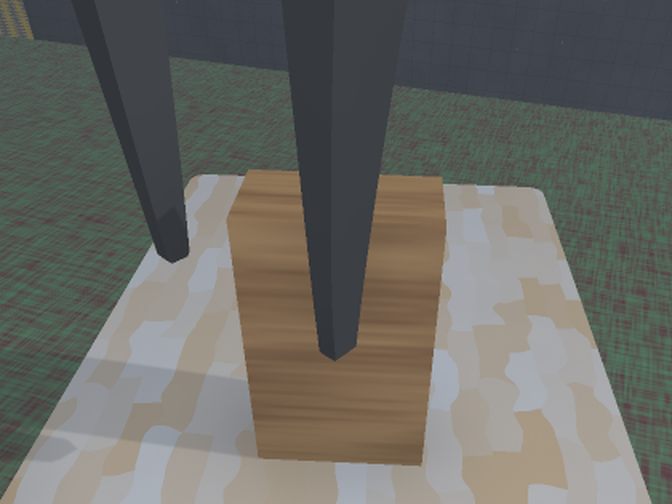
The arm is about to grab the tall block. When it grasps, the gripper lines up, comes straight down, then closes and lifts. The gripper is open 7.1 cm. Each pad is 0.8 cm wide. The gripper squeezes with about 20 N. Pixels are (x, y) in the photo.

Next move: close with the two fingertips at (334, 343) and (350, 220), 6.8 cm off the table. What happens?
It's held firmly, and lifts cleanly.
